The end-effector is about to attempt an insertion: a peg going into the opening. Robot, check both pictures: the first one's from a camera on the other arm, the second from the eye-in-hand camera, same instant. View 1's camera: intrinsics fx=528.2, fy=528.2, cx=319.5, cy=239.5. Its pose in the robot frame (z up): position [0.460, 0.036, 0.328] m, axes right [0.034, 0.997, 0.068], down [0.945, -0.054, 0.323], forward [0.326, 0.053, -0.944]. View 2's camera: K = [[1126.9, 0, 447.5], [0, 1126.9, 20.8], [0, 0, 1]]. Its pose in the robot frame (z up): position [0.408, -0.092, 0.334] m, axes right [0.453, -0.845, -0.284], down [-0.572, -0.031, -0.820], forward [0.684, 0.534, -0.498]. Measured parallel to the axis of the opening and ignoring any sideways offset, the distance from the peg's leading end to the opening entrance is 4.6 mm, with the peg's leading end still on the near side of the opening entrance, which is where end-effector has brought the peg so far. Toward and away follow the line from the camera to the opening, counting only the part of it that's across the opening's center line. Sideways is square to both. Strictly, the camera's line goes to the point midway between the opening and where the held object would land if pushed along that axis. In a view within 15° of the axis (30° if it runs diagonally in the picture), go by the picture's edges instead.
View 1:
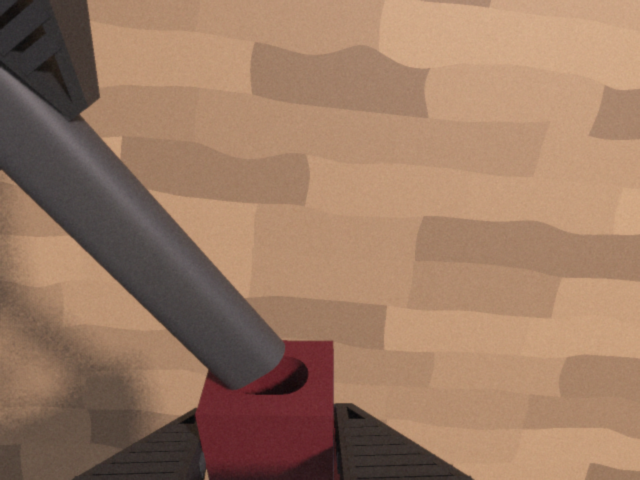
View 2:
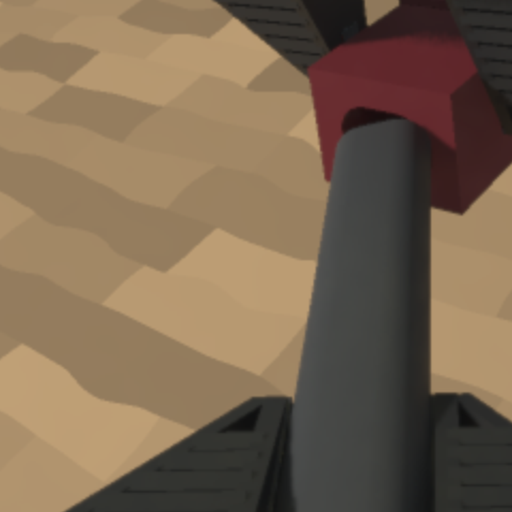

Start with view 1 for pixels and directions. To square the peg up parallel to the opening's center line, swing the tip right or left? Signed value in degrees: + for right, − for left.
-30.8
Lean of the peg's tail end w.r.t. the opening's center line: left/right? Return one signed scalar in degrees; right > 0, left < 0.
-30.8
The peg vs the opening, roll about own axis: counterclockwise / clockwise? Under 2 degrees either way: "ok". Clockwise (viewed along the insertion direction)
counterclockwise
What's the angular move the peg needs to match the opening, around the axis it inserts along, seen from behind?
8.8 degrees clockwise
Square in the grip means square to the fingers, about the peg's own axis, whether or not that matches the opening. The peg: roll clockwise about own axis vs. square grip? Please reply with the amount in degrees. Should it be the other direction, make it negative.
-12.9
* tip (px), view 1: (255, 364)
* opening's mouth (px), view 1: (269, 374)
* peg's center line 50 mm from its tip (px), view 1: (104, 207)
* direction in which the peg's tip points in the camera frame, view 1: [0.53, 0.72, 0.45]
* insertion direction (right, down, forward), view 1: [0.02, 0.85, 0.52]
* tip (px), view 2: (383, 150)
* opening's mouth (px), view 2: (383, 140)
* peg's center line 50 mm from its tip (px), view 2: (368, 322)
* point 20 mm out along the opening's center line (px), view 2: (319, 195)
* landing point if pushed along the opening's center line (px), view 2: (397, 138)
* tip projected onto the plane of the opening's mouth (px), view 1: (256, 377)
